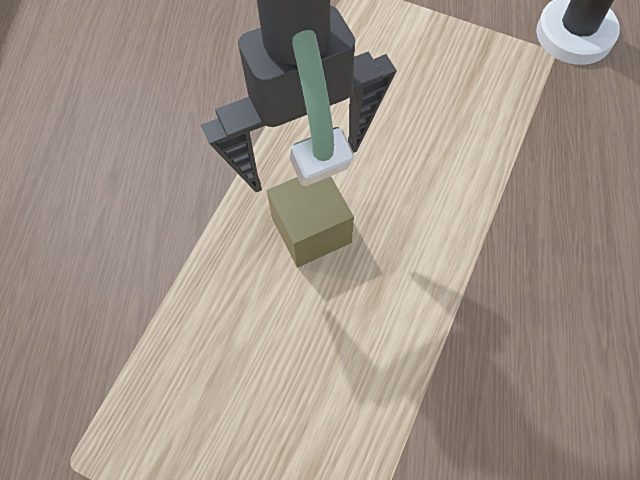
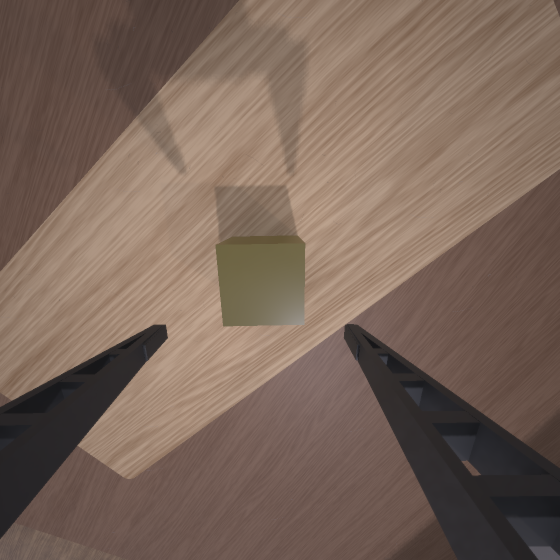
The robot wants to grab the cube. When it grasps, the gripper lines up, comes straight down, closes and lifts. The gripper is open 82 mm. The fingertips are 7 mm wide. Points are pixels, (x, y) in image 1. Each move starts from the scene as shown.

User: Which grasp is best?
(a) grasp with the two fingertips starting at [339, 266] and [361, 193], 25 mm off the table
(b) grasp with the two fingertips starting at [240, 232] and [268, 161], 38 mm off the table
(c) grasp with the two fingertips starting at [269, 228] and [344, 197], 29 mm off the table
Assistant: (c)

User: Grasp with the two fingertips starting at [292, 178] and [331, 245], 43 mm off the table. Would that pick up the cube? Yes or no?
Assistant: Yes

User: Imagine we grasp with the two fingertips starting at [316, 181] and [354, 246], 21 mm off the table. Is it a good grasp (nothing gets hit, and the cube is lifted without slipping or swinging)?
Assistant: Yes.

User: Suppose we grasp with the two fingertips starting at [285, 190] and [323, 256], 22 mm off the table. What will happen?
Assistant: It's held firmly, and lifts cleanly.

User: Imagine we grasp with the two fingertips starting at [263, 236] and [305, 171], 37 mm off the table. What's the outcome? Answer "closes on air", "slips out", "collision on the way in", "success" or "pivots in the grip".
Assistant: slips out

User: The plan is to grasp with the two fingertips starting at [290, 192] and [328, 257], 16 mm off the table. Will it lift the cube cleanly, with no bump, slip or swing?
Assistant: Yes.

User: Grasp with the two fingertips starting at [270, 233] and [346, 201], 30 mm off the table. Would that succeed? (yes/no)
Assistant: yes
